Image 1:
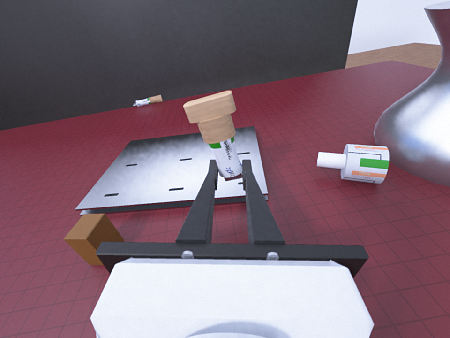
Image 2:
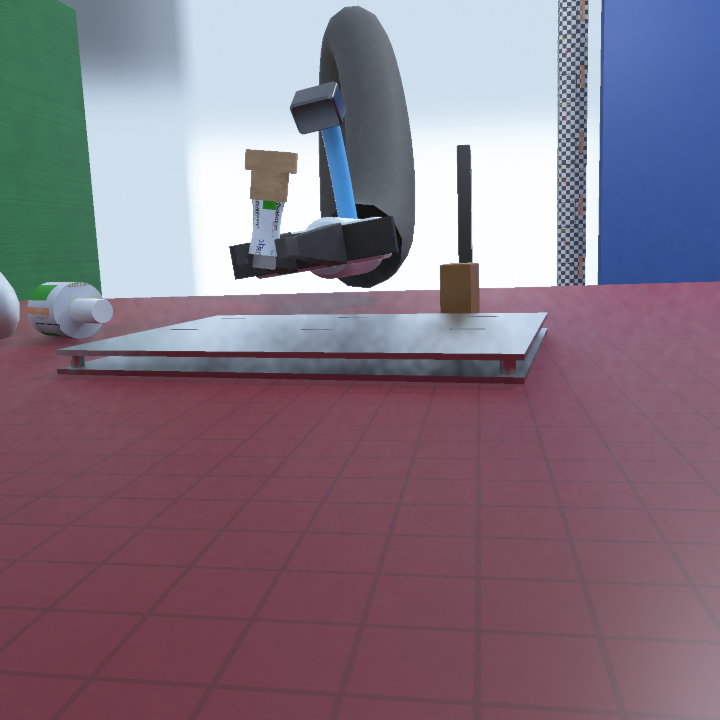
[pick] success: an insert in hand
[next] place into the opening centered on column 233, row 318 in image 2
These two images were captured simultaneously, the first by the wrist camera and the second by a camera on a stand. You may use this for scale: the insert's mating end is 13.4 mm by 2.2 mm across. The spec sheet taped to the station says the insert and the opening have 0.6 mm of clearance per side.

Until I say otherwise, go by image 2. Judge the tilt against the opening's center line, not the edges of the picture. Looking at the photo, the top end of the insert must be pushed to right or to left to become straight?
left
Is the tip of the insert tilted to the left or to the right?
The tip is tilted to the left.
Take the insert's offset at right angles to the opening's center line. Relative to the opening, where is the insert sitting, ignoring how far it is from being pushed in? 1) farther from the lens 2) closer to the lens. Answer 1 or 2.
1
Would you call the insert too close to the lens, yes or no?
No
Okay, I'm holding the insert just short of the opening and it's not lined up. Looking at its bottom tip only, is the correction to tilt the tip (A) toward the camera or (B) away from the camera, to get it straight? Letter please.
A
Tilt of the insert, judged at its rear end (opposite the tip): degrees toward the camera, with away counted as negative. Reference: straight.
3°
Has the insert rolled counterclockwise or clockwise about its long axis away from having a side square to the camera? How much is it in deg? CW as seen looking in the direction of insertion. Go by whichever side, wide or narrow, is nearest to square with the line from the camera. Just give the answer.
24° clockwise
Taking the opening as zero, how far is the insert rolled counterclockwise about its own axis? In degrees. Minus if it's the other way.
0
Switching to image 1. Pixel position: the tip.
[233, 178]
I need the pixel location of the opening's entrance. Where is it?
[245, 182]
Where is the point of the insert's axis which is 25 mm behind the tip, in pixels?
[224, 150]
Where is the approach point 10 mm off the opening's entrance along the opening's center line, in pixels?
[244, 174]
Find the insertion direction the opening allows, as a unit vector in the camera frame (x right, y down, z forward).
[0.14, 0.79, 0.59]
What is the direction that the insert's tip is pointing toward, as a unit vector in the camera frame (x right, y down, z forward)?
[0.27, 0.77, 0.57]
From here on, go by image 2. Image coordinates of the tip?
[263, 268]
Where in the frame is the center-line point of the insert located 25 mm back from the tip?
[266, 221]
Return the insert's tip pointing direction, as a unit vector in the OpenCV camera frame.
[-0.09, 0.98, 0.19]
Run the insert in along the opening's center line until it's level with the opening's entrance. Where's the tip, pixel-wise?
[266, 313]
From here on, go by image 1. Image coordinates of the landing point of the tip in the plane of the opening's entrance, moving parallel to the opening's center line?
[237, 202]
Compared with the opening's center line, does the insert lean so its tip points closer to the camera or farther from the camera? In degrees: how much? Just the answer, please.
0°
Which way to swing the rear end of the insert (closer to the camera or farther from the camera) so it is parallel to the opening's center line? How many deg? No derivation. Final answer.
0°
